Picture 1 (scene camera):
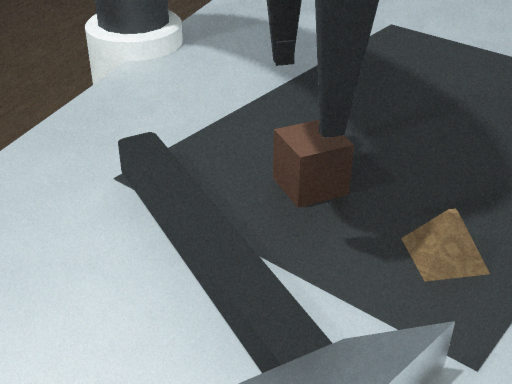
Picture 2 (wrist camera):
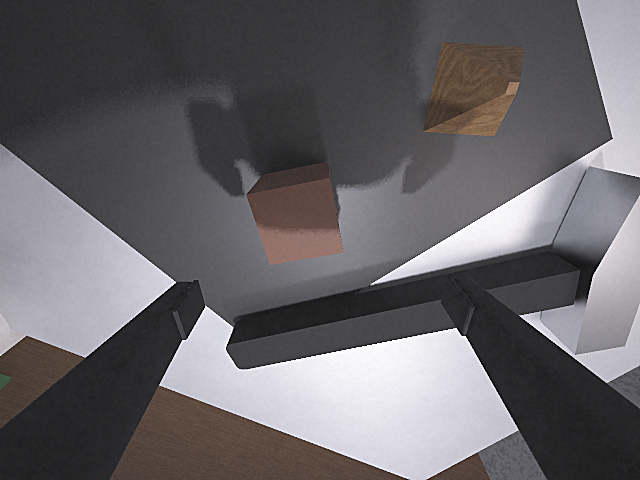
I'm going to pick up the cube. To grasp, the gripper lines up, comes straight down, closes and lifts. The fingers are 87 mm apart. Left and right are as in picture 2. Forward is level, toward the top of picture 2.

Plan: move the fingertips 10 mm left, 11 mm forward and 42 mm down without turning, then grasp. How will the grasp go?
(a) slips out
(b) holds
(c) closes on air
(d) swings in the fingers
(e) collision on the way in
b

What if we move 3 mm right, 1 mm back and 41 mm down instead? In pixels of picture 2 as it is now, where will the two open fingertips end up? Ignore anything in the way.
(240, 243) and (413, 240)

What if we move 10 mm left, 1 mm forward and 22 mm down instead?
(199, 259) and (399, 255)

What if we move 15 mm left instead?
(161, 293) and (402, 289)

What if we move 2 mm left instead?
(195, 293) and (437, 289)
